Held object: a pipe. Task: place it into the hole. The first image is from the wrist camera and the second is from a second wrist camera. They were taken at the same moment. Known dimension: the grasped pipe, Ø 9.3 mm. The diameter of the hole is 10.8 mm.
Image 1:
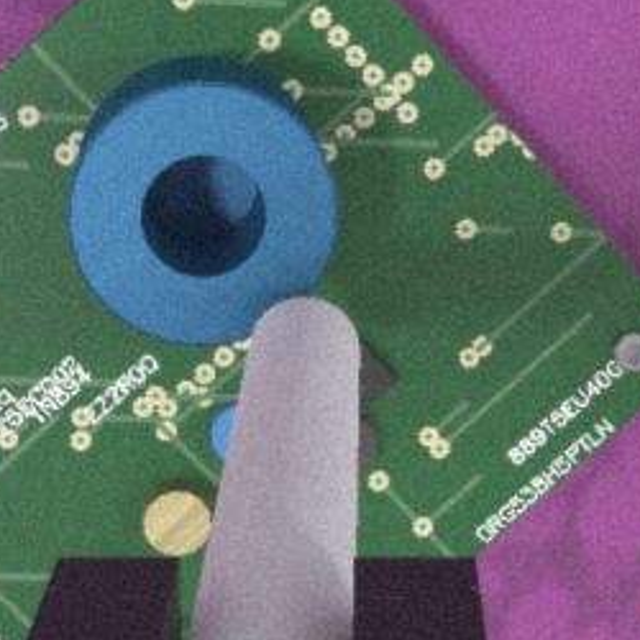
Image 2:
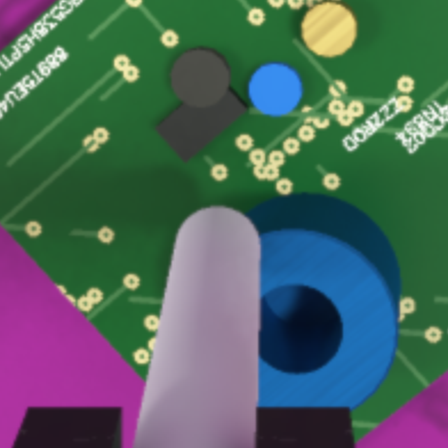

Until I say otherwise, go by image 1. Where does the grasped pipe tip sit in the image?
(304, 350)
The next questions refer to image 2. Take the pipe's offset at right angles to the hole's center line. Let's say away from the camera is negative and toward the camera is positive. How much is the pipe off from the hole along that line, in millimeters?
+8 mm
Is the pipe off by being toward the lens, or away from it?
Toward the lens, 8 mm.
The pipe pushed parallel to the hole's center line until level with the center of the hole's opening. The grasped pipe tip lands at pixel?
(223, 235)
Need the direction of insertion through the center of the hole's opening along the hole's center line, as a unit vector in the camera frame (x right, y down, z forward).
[0.10, -0.19, 0.98]
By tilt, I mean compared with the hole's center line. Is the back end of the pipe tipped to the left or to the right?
right
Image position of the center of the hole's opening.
(295, 329)
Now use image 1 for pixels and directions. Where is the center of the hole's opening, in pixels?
(203, 216)
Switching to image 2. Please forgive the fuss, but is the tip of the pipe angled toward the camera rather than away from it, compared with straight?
No
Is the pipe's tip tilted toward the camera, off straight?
No.
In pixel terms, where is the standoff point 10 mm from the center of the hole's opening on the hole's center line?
(288, 361)
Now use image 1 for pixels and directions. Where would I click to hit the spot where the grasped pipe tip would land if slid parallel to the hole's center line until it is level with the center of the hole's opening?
(300, 335)
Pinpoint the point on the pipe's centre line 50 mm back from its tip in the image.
(277, 588)
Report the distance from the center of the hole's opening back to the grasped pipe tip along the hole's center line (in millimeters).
5 mm
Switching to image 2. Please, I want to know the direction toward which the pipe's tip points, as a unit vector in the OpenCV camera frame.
[0.00, -0.19, 0.98]
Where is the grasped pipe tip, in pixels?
(217, 247)
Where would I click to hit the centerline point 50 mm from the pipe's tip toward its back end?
(197, 431)
